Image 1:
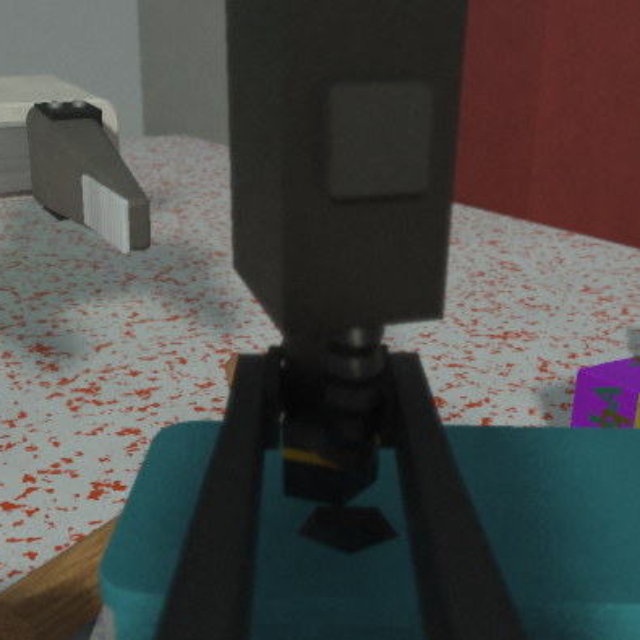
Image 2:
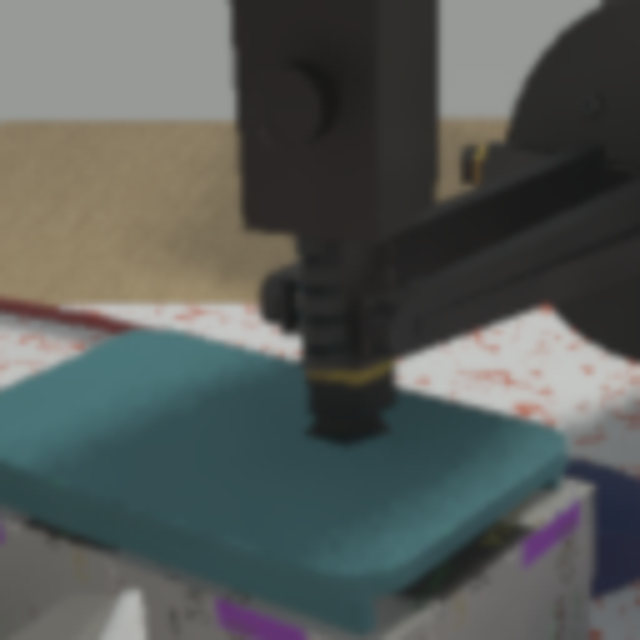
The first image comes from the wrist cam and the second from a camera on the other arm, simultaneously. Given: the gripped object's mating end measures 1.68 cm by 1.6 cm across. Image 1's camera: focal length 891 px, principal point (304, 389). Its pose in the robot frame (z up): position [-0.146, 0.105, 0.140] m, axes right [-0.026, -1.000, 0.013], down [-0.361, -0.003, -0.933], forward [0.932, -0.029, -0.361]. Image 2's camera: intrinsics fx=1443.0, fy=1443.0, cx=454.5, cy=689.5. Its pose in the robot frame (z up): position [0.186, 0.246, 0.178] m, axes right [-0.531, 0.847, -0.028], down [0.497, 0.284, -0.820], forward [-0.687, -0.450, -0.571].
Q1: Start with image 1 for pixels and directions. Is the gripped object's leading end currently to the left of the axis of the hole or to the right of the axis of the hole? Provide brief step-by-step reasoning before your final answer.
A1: Tip at (325, 481), hole at (347, 526)
Gap along the axis ≈ 6.4 mm
Pushed straight in, it lands at (325, 514)
Its miss has a component of 23.2 px to the left
Scale that way ≈ 5.87 px/mm
Offset = 23.2 / 5.87 = 4.0 mm
=> left
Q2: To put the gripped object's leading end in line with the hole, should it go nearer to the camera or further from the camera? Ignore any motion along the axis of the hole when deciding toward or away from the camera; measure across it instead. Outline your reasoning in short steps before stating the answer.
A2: Image 1: tip at (325, 481), hole at (347, 526)
Image 2: tip at (348, 406), hole at (347, 426)
Let g be the gap along the axis, d the offset away from image 1's camera, and s the offset to the right in image 1
s ≈ -4.0 mm
In image 1 it looks 7.5 mm out along the axis: 0.87 g + 0.5 d + 0.01 s = 7.5
In image 2 it looks 3.6 mm out along the axis: 0.91 g - 0.31 d + 0.27 s = 3.6
Solving: g = 6.5 mm, d = 3.8 mm
=> nearer
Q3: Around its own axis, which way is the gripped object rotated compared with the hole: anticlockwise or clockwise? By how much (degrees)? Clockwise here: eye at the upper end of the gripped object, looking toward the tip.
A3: anticlockwise, 18°
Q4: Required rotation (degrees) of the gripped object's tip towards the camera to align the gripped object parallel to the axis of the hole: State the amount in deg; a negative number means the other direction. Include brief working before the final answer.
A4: If it were straight, the gripped object would be seen about 63° from end-on
It's seen about 59° from end-on
Its upper end leans 63 - 59 = 4° nearer to the camera, so its tip points further from the camera
=> 4
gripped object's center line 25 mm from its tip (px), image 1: (328, 345)
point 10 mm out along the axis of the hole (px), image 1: (349, 473)
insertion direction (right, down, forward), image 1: [-0.01, 0.93, 0.36]
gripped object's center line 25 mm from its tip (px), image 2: (345, 268)
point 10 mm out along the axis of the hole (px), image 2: (344, 376)
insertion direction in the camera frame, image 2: [0.03, 0.82, 0.57]
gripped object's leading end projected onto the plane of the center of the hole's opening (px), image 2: (351, 439)
